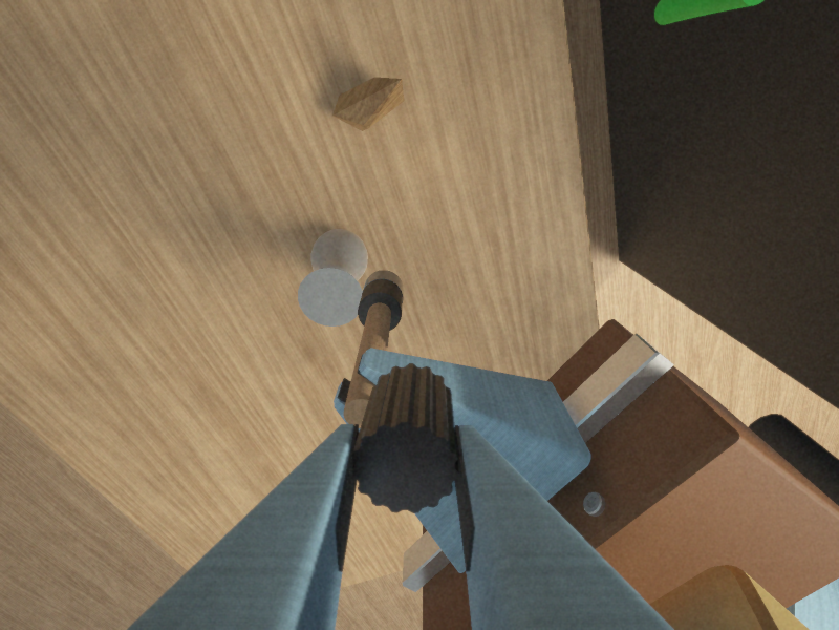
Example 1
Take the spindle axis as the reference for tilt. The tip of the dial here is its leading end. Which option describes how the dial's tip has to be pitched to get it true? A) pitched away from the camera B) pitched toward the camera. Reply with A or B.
B
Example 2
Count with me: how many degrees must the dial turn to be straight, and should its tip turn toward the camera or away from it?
6.2 degrees, toward the camera.
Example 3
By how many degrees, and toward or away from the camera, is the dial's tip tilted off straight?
6.2 degrees, away from the camera.
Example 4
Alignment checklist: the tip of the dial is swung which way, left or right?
right
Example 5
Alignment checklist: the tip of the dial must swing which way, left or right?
left
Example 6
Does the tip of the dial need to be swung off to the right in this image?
No.
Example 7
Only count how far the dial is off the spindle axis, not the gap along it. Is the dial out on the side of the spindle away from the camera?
No
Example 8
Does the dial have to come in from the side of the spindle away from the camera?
No
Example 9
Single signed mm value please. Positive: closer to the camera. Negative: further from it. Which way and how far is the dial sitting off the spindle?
7.7
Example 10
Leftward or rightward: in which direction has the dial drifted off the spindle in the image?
Rightward
